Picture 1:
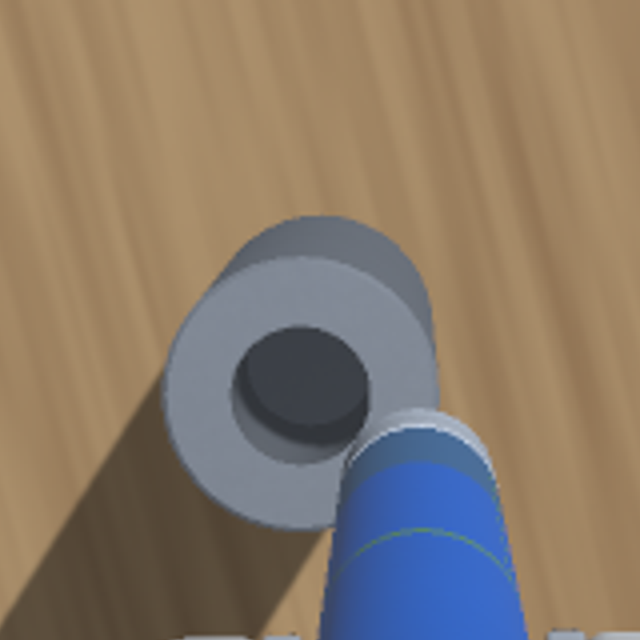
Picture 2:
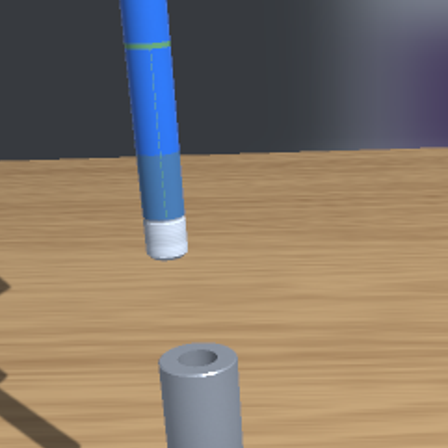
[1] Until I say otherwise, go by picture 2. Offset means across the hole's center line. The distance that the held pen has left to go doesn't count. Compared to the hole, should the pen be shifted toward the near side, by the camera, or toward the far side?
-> Toward the far side, 6.8 mm.
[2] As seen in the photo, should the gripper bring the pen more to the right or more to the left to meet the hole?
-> It should bring it more to the right.
